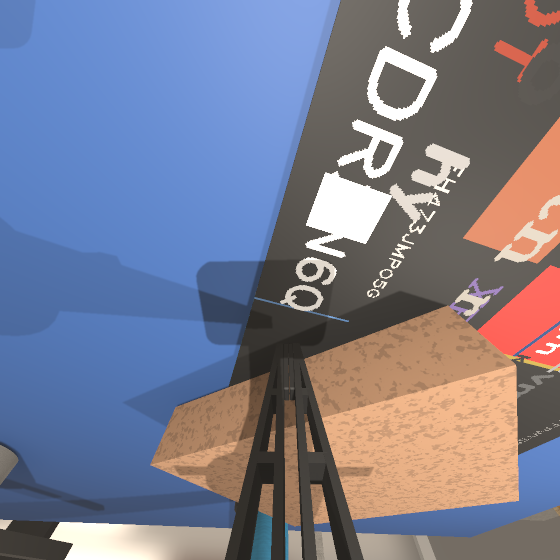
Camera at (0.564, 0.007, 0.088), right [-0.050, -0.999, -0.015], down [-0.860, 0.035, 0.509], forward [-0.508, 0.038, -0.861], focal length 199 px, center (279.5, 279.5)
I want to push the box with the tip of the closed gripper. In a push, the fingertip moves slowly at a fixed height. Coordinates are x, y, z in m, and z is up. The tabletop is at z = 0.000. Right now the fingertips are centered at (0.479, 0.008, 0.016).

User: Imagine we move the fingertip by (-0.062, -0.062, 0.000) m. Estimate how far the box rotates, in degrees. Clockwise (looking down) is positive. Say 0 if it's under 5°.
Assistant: 18

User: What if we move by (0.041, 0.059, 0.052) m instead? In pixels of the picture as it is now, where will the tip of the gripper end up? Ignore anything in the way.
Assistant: (2, 425)

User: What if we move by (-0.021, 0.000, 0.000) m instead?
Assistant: (289, 374)

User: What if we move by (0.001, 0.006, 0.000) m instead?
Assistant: (277, 348)

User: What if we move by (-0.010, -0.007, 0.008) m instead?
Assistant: (302, 374)

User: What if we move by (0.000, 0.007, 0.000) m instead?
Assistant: (274, 349)
